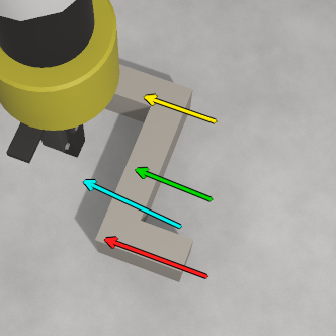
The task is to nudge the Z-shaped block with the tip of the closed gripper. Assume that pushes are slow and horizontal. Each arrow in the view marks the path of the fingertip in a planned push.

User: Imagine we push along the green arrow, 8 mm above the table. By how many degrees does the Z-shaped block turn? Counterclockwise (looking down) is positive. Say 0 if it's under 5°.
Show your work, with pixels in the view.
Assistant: The push goes from (210, 199) to (137, 170).
In the view, it goes mostly left.
The center of mass is at (145, 170).
The push's line passes through the center of mass.
Pushing left, through the center of mass, slides it with almost no turn.
Answer: 0
